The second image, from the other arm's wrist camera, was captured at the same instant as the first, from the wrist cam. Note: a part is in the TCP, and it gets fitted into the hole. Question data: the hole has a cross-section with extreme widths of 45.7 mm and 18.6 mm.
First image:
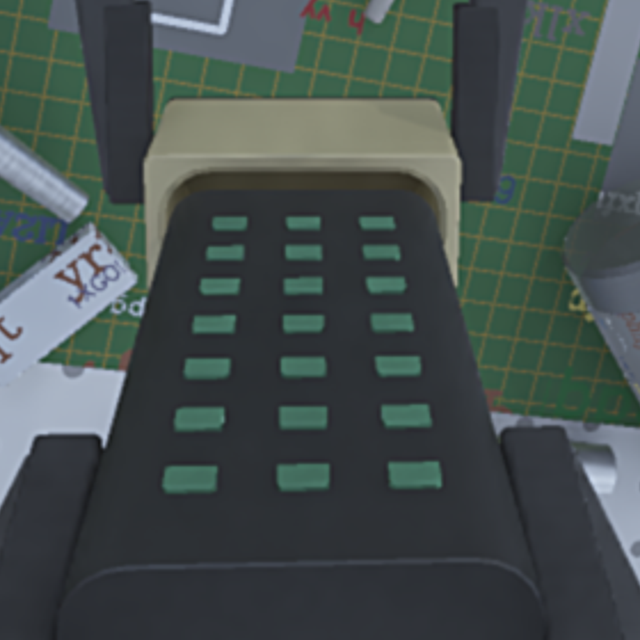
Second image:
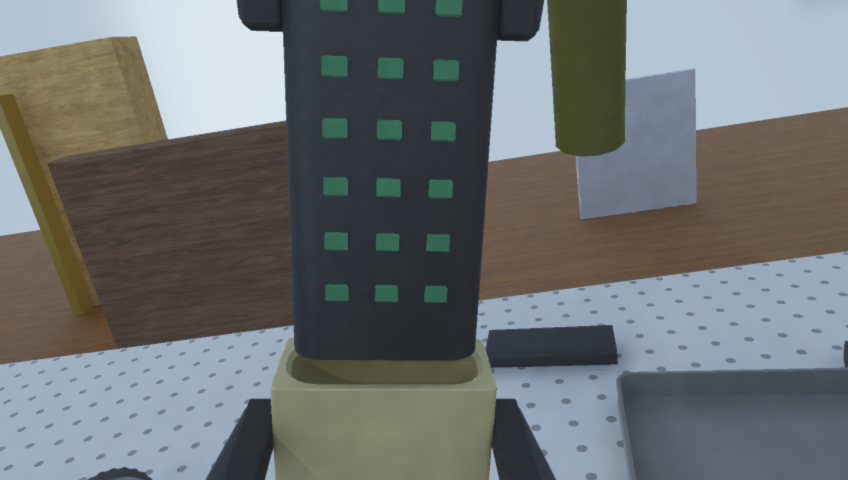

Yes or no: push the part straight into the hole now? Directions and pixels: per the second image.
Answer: Yes. It's lined up and straight, so slide it straight in.
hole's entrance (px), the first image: (303, 226)
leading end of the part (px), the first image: (303, 237)
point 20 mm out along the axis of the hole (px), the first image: (303, 272)
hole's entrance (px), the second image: (385, 361)
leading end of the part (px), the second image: (385, 343)
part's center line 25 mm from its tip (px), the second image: (387, 246)
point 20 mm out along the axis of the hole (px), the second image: (386, 286)
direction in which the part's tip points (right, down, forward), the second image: [-0.04, 0.95, 0.31]
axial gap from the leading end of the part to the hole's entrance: 4.9 mm
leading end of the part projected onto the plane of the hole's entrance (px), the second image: (385, 361)
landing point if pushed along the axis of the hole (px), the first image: (303, 226)
